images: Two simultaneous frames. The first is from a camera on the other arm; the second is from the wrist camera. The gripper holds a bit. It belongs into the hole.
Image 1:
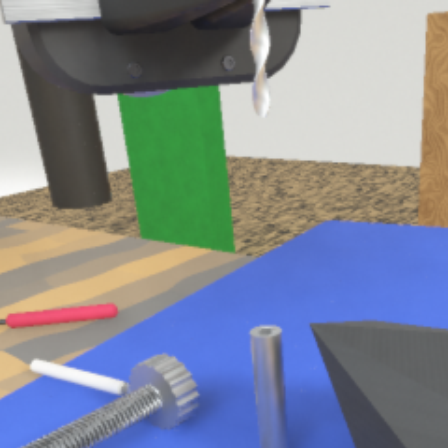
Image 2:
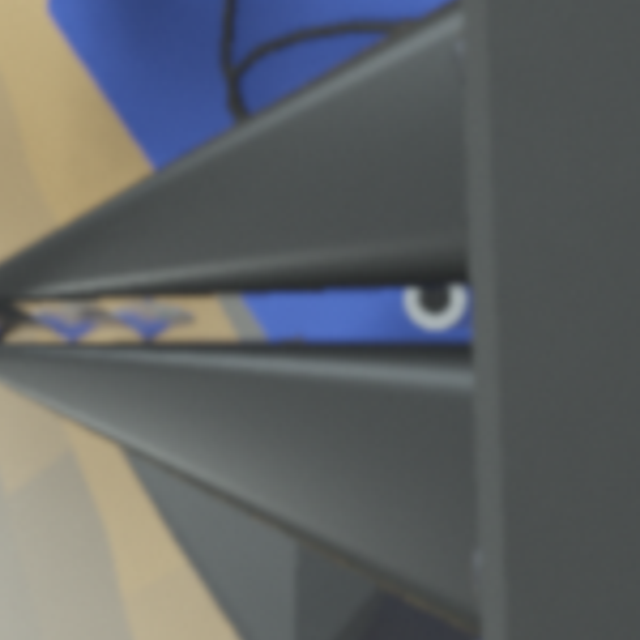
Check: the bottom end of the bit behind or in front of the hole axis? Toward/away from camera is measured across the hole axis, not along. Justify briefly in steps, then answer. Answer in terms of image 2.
Image 2: leading end at (182,319), hole at (434,298)
Image 1: leading end at (261,115), hole at (265,331)
Let g be the gap along the axis, d the offset away from image 2's camera, and s the offset downward in image 2
s ≈ 2.8 mm
In image 2 it looks 32.4 mm out along the axis: 0.47 g + 0.88 d - 0.01 s = 32.4
In image 1 it looks 58.9 mm out along the axis: 0.93 g - 0.34 d + 0.13 s = 58.9
Solving: g = 63.9 mm, d = 2.7 mm
=> Behind
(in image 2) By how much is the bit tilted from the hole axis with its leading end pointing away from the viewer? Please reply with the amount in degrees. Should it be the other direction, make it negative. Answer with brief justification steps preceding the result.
If it were straight, the bit would be seen about 39° from end-on
It's seen about 47° from end-on
Its rear end leans 47 - 39 = 8° away from the viewer, so its leading end points toward the viewer
=> -8
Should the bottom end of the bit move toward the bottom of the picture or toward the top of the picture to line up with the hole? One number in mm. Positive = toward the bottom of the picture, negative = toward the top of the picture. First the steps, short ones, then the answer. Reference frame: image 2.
Leading end at (182,319), hole at (434,298)
Gap along the axis ≈ 63.8 mm
Pushed straight in, it lands at (419,314)
Its miss has a component of 16.3 px toward the bottom of the picture
Scale that way ≈ 5.78 px/mm
Offset = 16.3 / 5.78 = 2.8 mm
=> -2.8
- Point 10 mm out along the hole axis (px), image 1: (263,301)
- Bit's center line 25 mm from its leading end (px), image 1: (258,7)
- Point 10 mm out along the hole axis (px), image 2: (403,298)
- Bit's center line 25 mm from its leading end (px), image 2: (39,322)
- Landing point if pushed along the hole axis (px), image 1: (276,332)
